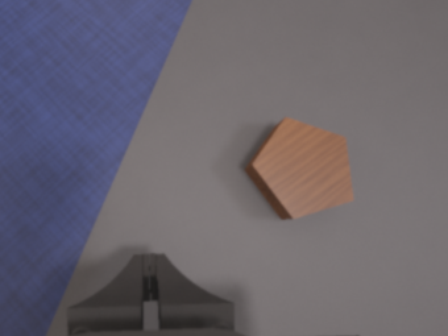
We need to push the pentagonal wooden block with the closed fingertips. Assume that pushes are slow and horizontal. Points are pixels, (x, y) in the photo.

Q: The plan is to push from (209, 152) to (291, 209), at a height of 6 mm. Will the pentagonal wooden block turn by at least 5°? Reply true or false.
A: true

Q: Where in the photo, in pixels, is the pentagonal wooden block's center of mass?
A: (299, 169)

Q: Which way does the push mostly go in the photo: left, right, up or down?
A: right
